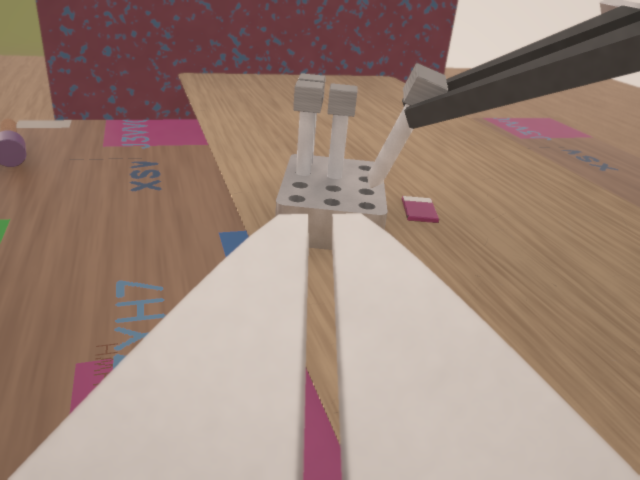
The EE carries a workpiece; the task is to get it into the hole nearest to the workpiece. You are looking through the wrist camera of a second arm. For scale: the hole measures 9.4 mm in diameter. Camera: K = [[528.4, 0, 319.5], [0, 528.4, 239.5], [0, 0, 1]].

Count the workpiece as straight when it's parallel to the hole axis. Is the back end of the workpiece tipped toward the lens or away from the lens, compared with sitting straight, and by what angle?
Toward the lens, 11°
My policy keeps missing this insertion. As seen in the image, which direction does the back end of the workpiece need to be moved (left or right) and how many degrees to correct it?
Left, 18 degrees
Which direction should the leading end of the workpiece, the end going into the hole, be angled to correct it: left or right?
right
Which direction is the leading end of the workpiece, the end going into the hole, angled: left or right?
left
